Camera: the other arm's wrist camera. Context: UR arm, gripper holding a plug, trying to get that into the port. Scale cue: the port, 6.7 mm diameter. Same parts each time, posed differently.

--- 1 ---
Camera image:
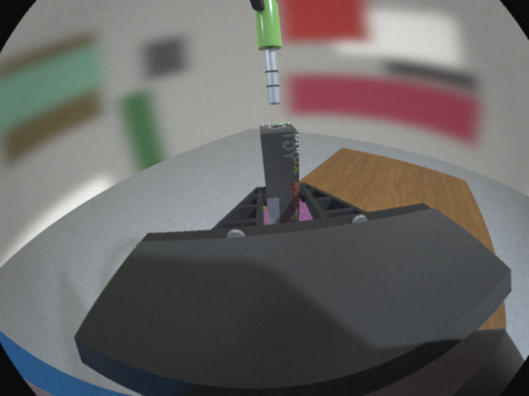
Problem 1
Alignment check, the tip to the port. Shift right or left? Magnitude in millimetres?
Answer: right, 0.3 mm
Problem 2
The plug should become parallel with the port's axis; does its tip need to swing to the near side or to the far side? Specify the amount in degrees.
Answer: far side, 2°
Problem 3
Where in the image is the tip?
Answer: (274, 104)
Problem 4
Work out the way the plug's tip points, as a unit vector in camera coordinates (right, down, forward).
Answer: [0.08, 0.86, 0.50]

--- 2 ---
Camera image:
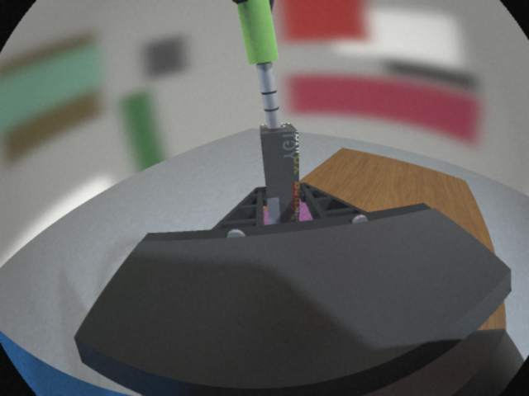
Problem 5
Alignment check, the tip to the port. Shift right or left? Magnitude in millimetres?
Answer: right, 1.1 mm
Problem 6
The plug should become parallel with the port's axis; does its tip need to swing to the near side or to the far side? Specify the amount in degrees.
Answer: near side, 14°
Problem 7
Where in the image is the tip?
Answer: (274, 127)
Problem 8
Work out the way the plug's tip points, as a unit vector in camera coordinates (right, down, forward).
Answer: [0.15, 0.70, 0.70]

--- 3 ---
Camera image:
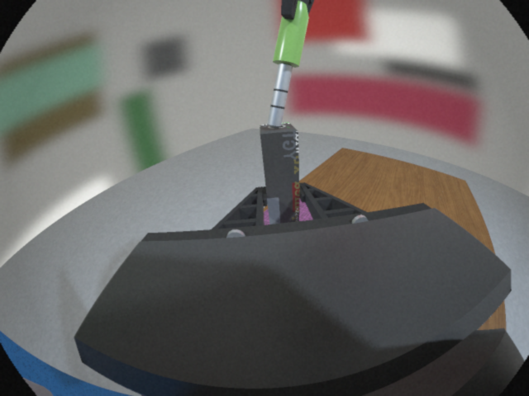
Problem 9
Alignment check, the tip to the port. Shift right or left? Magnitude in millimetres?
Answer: right, 1.4 mm
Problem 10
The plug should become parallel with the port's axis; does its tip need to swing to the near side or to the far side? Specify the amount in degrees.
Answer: far side, 3°
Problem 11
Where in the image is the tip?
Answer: (273, 126)
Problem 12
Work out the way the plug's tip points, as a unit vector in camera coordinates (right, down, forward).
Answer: [-0.17, 0.86, 0.48]

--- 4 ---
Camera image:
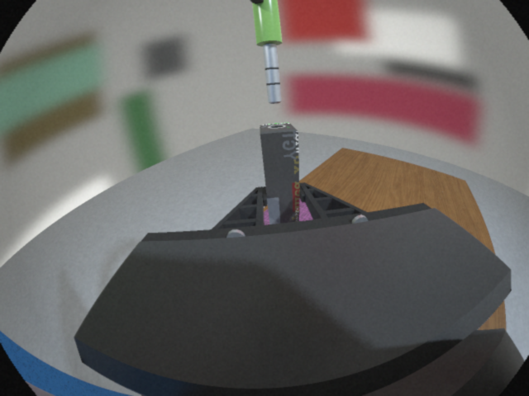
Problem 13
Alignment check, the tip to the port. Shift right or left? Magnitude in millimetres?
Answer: 0.0 mm
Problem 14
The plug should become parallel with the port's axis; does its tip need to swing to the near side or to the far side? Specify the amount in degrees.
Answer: 0°
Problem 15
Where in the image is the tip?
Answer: (274, 103)
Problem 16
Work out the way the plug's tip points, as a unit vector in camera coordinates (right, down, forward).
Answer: [0.09, 0.85, 0.52]

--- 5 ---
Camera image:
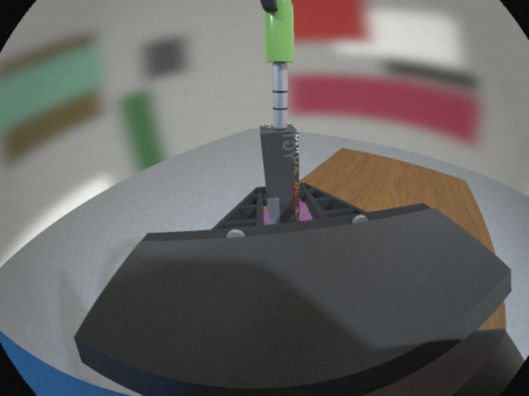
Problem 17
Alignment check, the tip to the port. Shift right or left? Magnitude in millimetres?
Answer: left, 1.4 mm
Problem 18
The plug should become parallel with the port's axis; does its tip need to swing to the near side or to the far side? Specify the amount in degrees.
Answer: near side, 5°
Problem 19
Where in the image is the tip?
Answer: (280, 128)
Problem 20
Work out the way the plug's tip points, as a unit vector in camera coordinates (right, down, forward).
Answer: [0.02, 0.80, 0.60]

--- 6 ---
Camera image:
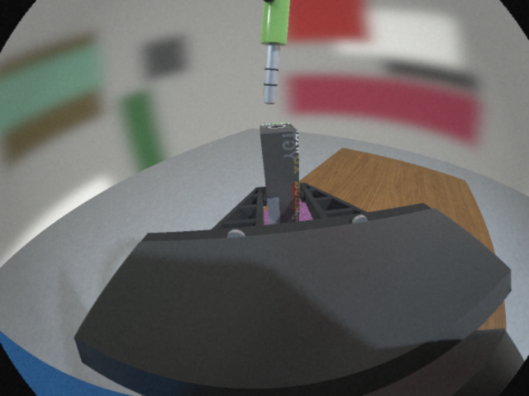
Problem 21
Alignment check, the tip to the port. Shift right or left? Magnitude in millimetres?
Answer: right, 2.7 mm
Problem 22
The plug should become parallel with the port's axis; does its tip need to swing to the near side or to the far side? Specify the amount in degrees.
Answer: near side, 4°
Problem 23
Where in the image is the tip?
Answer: (269, 103)
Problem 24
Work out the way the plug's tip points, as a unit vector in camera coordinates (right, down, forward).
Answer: [-0.06, 0.81, 0.58]

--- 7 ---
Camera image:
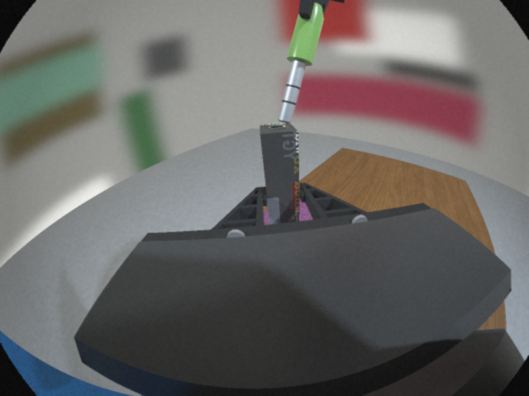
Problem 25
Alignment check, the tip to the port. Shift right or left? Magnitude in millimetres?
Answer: left, 3.5 mm
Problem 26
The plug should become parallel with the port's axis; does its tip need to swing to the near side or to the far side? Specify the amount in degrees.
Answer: far side, 7°
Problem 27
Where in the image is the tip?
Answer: (283, 122)
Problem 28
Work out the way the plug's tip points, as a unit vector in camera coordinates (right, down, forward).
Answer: [-0.22, 0.88, 0.43]

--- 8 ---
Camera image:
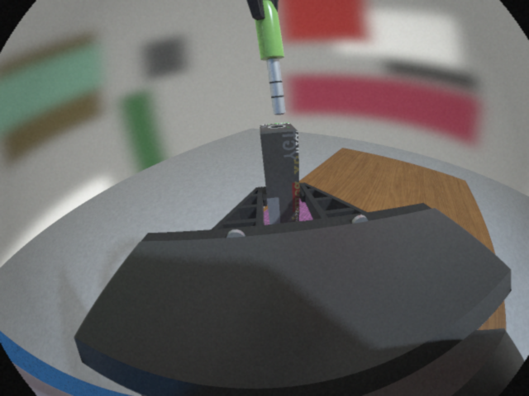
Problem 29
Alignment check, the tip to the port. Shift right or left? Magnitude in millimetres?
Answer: left, 1.8 mm
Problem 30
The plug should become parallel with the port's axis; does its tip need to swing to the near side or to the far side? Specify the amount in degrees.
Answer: far side, 1°
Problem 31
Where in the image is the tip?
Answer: (279, 114)
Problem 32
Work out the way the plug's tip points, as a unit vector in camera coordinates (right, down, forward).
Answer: [0.13, 0.85, 0.51]
